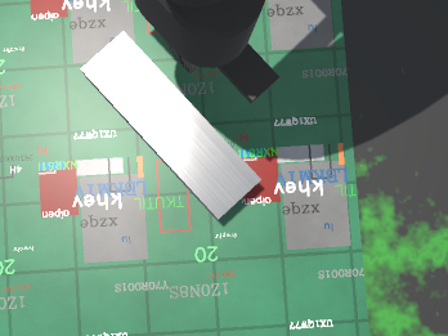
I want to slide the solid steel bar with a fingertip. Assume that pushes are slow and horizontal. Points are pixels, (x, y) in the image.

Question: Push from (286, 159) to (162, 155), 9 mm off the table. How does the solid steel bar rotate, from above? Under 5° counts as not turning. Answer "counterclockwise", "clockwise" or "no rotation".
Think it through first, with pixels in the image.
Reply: In the image, it goes mostly left.
The center of mass is at (170, 126).
The push's line passes below the center of mass.
Pushing left, below the center of mass, turns it clockwise.
Answer: clockwise
